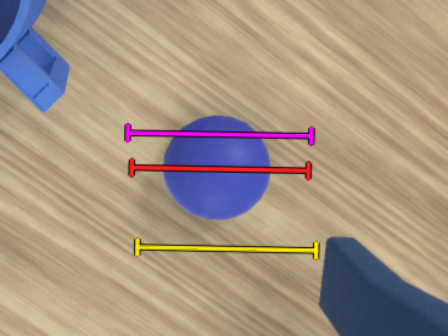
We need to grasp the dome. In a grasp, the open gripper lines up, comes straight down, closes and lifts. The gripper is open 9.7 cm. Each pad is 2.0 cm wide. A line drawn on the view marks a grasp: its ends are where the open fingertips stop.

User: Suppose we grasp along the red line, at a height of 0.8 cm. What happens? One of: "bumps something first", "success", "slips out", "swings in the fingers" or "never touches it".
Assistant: success
